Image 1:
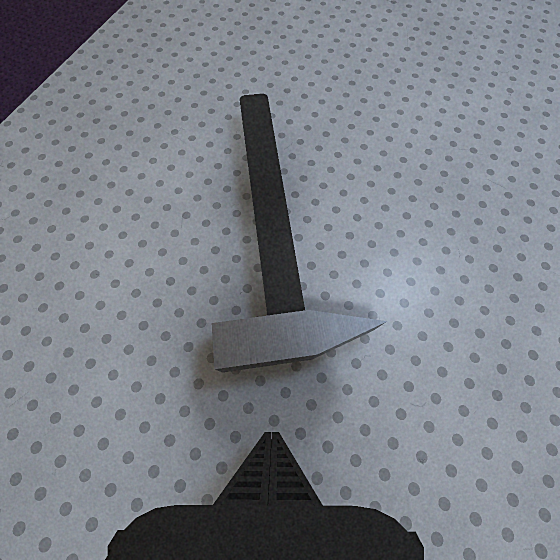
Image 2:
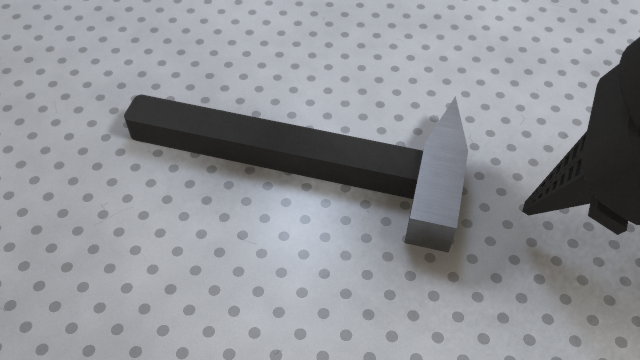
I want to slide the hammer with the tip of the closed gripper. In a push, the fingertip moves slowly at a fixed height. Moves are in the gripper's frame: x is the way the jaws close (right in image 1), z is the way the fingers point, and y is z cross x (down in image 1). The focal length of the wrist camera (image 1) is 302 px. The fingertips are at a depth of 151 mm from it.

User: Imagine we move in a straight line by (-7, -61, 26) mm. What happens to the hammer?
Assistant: It slides, and turns clockwise by about 25° (seen from above).

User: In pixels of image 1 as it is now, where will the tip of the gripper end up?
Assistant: (261, 306)

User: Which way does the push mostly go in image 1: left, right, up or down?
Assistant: up

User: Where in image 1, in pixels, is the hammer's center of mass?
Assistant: (281, 320)

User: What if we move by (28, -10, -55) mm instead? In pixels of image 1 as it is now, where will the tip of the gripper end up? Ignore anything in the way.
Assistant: (356, 501)

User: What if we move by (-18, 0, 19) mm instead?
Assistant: (241, 417)

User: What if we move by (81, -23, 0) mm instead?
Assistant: (436, 390)

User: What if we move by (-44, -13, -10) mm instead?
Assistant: (177, 419)

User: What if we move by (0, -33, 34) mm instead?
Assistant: (273, 351)

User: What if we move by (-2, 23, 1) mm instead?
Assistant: (267, 479)

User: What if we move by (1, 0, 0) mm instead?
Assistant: (273, 436)
